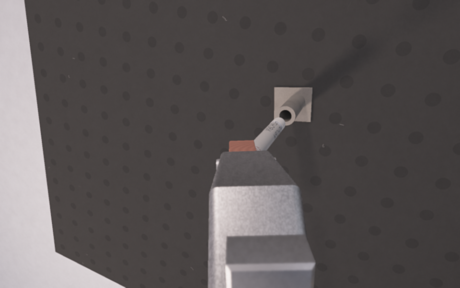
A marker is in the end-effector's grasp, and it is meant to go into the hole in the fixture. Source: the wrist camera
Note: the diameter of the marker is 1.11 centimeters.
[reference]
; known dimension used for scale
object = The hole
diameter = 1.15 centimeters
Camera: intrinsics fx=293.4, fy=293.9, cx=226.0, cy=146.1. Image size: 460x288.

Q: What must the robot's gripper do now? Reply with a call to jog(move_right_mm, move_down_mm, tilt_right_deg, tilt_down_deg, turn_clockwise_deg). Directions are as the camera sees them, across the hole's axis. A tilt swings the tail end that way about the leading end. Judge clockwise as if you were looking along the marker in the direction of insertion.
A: jog(0.0, 0.0, 1, 0, 0)
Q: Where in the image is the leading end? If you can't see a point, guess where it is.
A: (279, 123)
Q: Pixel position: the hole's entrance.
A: (285, 115)
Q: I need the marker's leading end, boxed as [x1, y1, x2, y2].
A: [274, 118, 284, 128]
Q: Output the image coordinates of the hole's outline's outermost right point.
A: (291, 116)
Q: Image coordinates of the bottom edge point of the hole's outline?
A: (284, 121)
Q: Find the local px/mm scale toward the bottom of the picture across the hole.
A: 1.0
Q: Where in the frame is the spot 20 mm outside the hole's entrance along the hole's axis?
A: (280, 121)
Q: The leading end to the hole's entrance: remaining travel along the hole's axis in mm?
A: Can't tell exactly at this size: roughly 11 to 40 mm. A closer look would help.
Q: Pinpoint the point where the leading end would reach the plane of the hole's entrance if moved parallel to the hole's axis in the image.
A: (285, 115)
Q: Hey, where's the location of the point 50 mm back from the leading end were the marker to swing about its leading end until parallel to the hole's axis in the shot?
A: (263, 142)
